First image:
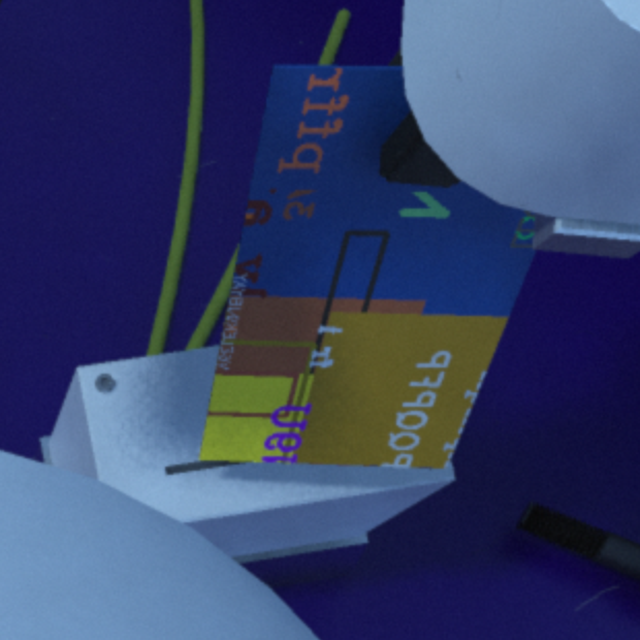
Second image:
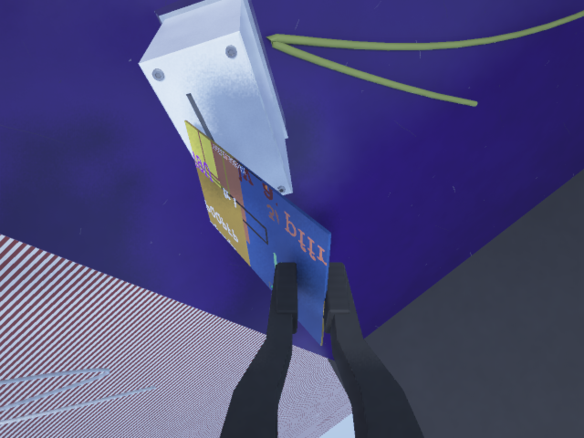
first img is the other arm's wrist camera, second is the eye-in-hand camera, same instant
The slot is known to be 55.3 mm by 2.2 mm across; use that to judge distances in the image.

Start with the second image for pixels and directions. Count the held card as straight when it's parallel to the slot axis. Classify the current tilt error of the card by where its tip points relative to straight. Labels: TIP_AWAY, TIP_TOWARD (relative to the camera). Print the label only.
TIP_AWAY
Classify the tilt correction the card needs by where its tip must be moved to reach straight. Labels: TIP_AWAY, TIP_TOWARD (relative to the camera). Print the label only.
TIP_TOWARD
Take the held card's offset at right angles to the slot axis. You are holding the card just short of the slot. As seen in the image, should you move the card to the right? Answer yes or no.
Yes
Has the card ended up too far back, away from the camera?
Yes
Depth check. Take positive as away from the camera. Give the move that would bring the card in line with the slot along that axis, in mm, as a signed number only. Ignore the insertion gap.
-6.6
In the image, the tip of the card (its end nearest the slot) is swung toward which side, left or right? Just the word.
left
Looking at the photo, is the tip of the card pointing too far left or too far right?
It's pointing too far left.
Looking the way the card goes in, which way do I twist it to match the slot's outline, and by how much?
Counterclockwise, 14.5°
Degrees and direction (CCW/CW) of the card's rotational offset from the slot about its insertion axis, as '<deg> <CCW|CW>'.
14.5 CW
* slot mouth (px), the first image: (278, 453)
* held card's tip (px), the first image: (321, 463)
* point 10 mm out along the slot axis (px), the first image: (292, 440)
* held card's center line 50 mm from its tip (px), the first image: (381, 262)
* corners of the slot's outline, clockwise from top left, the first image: (165, 466), (389, 431), (391, 440), (167, 475)
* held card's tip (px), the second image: (199, 176)
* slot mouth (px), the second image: (215, 147)
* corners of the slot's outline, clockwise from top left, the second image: (185, 94), (190, 93), (238, 188), (234, 189)
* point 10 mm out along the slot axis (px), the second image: (213, 159)
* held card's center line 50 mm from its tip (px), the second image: (259, 235)
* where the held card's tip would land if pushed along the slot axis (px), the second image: (202, 156)
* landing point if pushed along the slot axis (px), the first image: (297, 483)
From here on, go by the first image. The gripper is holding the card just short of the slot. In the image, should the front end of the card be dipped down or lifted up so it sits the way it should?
up
